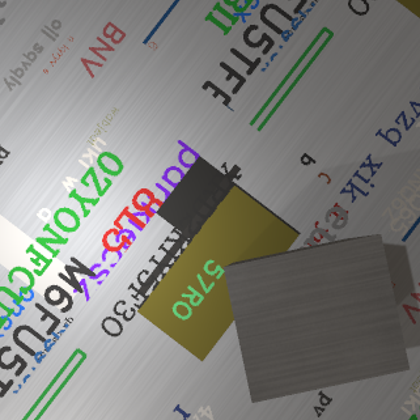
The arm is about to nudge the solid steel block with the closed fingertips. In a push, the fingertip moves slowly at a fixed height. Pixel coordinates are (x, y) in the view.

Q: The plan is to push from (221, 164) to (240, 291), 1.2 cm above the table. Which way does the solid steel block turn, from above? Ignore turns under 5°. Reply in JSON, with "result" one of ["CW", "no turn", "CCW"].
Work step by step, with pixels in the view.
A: In the view, it goes mostly down.
The center of mass is at (306, 306). Projected to the push's height, it's at (302, 301).
The push's line passes left of the center of mass.
Pushing down, left of the center of mass, turns it counterclockwise.
Answer: {"result": "CCW"}
